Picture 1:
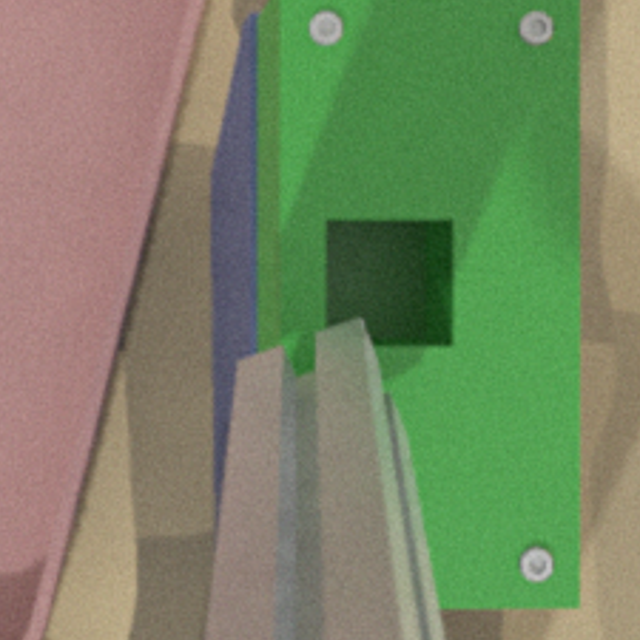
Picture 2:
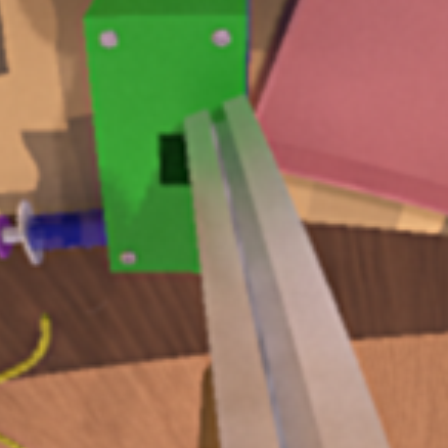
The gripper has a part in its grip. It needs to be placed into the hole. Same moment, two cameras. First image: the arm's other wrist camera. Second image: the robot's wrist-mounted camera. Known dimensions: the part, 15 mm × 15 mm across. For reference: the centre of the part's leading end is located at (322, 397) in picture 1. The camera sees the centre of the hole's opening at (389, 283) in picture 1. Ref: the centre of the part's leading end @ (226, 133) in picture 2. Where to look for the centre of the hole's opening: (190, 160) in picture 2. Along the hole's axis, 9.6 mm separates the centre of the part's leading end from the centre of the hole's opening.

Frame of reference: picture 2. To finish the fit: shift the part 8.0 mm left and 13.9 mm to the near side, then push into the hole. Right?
No. That move goes the wrong way. Tilt the part's back end 5° left and 13° to the far side, pivoting on its leading end. Turn it 22° clockwise, as seen from its back end. Move the part 8.0 mm left and 13.9 mm to the far side. Then push it straight in.
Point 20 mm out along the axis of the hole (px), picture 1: (418, 287)
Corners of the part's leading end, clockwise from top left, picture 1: (238, 361), (360, 316), (406, 433), (285, 476)
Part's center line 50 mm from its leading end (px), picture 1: (329, 564)
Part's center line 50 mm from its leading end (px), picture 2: (248, 210)
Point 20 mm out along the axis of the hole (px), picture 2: (184, 203)
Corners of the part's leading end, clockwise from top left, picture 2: (183, 117), (245, 93), (268, 150), (208, 173)
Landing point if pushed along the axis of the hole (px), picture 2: (227, 115)
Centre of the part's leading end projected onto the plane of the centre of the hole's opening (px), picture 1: (313, 390)
